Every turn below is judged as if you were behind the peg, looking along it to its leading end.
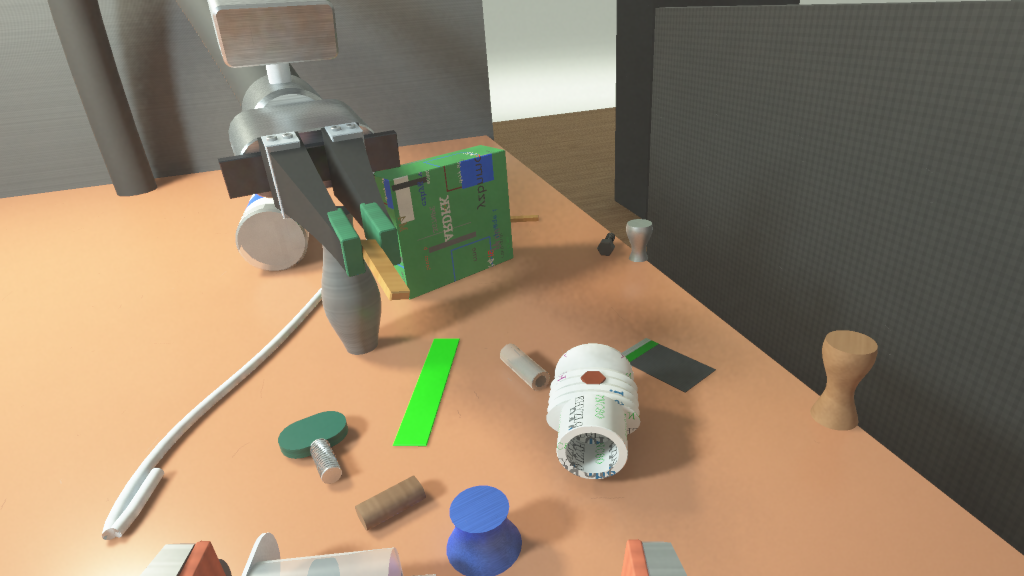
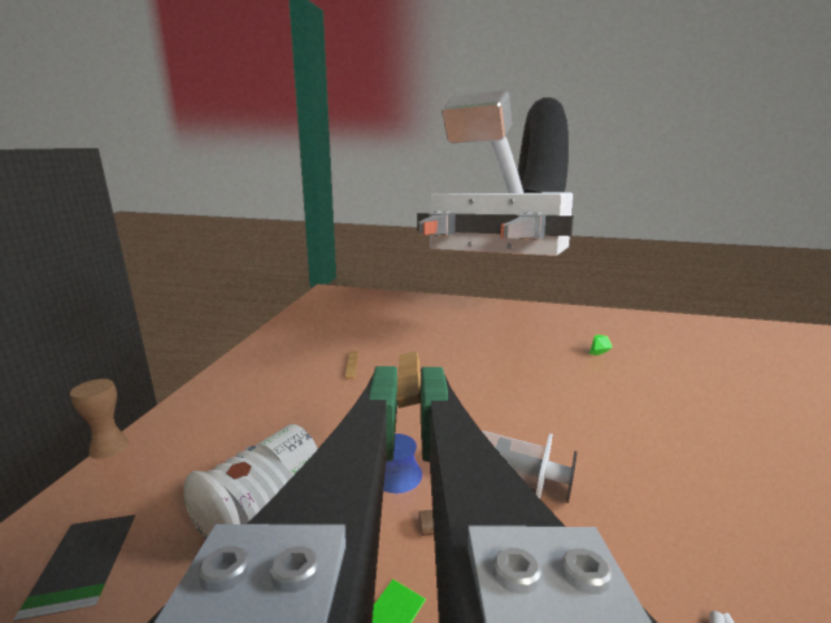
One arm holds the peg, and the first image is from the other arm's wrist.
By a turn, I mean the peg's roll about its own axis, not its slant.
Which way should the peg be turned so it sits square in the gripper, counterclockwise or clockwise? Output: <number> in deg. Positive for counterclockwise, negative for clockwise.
-14.6
